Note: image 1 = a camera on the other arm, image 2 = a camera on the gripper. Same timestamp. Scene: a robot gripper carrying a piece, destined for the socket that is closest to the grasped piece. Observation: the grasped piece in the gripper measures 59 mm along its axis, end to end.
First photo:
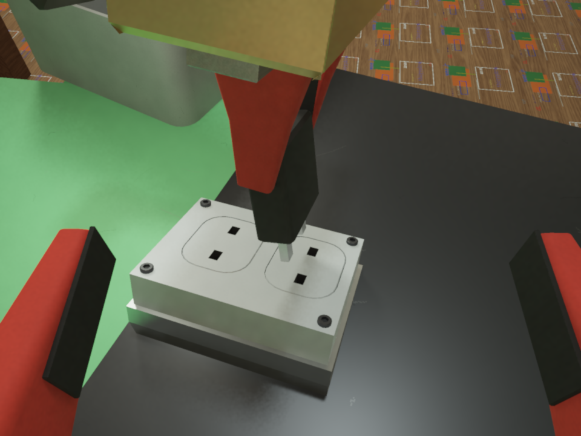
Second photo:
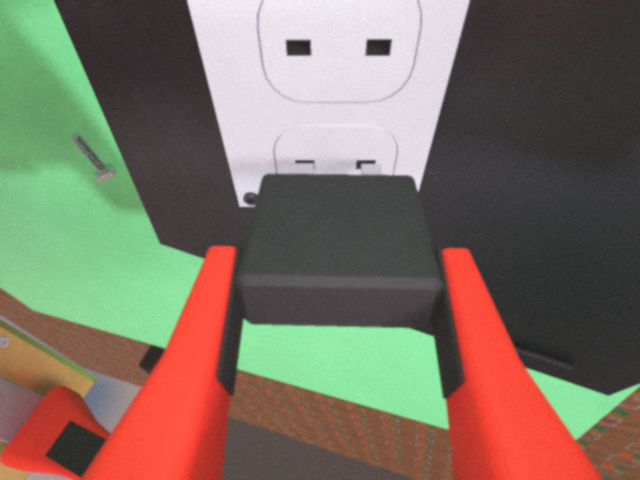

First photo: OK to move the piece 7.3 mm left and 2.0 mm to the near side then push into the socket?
Not yet. That move goes the wrong way. Swing the piece's back end 12 deg right, pivoting on its tip. Shift the piece 7.3 mm right and 2.0 mm to the near side. Then guide it straight in.
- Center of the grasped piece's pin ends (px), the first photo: [294, 244]
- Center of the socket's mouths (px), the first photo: [306, 264]
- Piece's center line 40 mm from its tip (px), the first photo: [284, 169]
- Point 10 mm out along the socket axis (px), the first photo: [309, 248]
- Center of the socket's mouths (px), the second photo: [335, 164]
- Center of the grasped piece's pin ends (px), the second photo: [337, 168]
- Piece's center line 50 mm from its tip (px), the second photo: [337, 278]
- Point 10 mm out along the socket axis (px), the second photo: [335, 184]
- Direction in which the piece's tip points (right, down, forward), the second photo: [0.03, -0.66, 0.75]
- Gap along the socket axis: 9.8 mm
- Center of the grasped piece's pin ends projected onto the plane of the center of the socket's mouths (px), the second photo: [336, 148]
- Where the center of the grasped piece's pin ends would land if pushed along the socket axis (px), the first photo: [292, 260]
